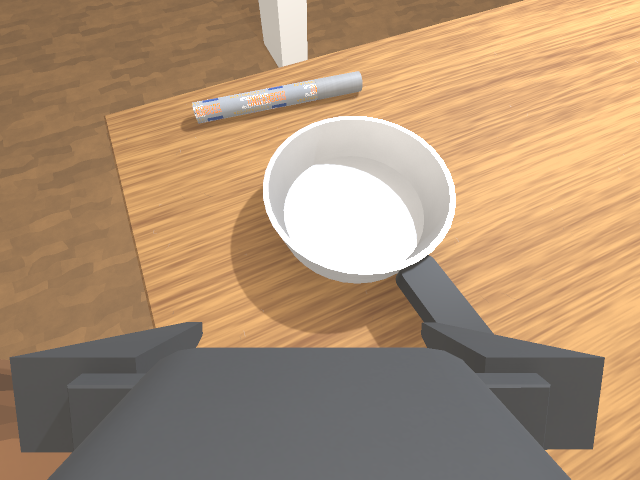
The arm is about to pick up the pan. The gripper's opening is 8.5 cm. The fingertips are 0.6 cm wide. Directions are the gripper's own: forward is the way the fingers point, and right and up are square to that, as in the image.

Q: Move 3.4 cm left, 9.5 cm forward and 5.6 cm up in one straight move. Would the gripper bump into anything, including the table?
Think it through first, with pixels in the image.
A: Path of the gripper's tip: (312, 328) to (260, 186)
Height above the table: 7.2 cm to 2.7 cm
Nothing is in the way.
Answer: No.
